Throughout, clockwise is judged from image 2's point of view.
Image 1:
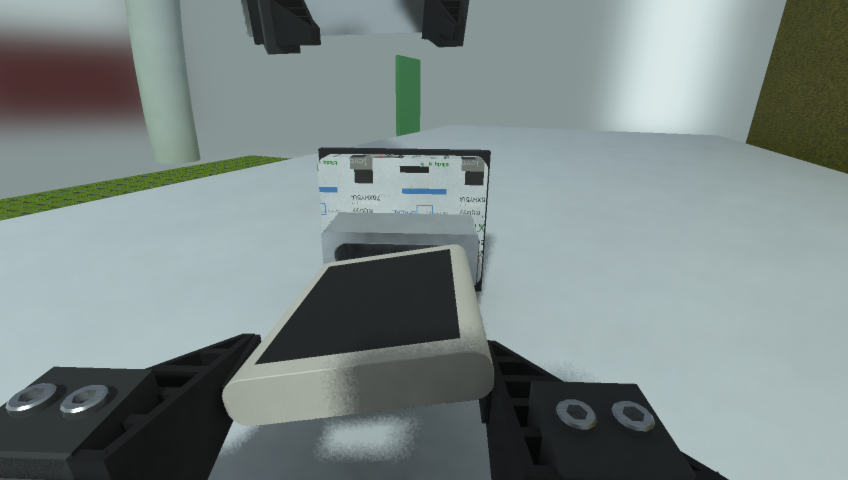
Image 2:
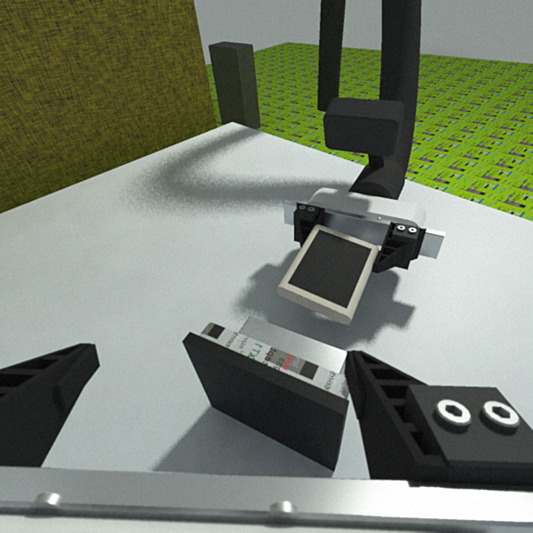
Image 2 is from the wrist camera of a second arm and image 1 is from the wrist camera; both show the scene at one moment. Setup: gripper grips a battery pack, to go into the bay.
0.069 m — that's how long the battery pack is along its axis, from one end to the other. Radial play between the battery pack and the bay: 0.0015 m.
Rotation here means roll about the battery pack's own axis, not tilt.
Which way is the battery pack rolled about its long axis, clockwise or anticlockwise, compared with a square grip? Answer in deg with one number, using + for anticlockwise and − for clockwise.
-10
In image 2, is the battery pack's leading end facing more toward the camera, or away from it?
Toward
